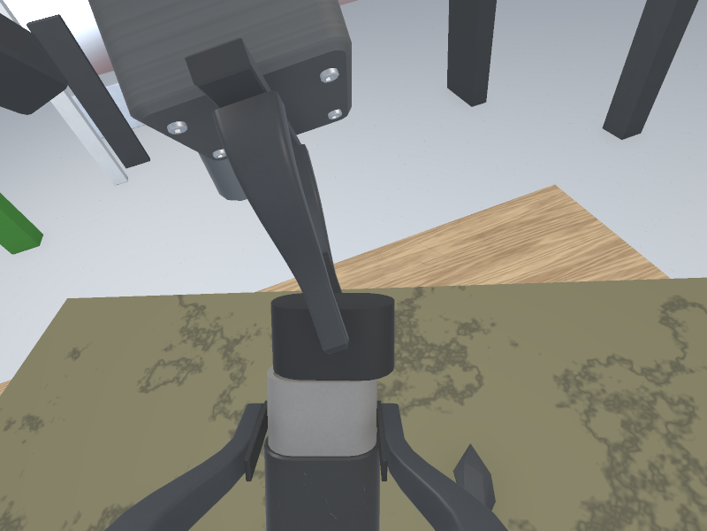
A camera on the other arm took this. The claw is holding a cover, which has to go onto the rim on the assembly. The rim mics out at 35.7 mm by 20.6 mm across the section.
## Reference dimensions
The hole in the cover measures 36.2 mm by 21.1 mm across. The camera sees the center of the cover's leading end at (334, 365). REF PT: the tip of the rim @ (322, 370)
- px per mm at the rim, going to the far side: 1.1
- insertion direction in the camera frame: [0.00, 0.99, 0.10]
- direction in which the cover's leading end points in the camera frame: [0.01, 0.99, 0.12]
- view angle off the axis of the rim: 69°
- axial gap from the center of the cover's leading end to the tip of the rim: 2 mm
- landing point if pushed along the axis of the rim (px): (334, 370)
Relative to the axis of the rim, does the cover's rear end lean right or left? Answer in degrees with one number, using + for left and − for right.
1
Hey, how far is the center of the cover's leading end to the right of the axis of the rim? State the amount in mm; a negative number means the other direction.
4
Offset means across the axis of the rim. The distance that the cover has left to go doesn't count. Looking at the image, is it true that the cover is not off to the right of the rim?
No
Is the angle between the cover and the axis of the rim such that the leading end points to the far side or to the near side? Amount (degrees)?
far side, 1°
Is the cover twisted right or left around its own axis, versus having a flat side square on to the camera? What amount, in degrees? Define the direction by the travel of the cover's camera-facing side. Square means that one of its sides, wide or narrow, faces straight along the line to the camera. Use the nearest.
left, 6°
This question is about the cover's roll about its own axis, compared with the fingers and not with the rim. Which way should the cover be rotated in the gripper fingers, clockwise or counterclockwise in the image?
Counterclockwise
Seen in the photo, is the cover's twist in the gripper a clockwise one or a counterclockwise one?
It's a clockwise twist.
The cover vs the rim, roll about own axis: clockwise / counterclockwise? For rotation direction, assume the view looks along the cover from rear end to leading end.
clockwise
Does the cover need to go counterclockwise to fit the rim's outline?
Yes
